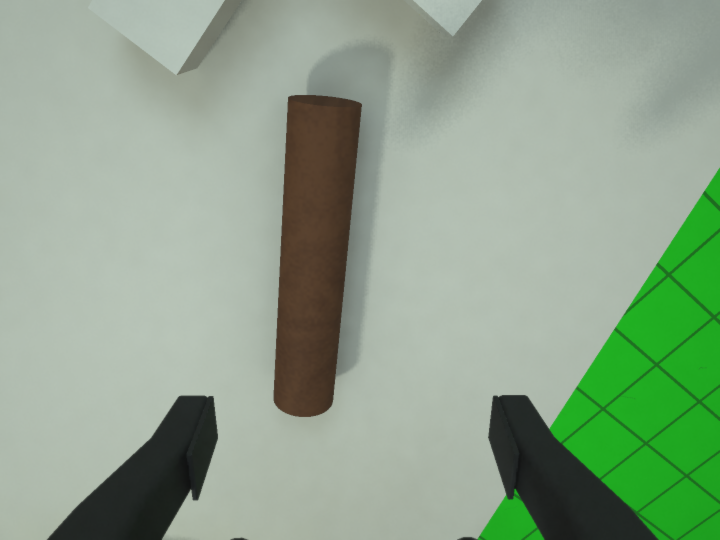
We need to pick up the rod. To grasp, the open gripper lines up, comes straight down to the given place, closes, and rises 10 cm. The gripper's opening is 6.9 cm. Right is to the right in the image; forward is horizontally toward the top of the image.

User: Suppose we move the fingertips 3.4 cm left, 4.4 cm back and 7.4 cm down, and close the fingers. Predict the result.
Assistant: It's held firmly, and lifts cleanly.

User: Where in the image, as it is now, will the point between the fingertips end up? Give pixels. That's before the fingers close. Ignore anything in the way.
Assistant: (268, 391)

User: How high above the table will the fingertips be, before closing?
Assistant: 1.3 cm

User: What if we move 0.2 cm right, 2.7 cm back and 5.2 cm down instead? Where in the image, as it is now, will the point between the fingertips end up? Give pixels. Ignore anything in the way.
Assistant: (359, 386)

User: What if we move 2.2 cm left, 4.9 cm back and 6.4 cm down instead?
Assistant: (297, 418)

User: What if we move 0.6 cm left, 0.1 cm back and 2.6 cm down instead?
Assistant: (334, 363)

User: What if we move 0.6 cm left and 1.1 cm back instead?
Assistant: (329, 452)
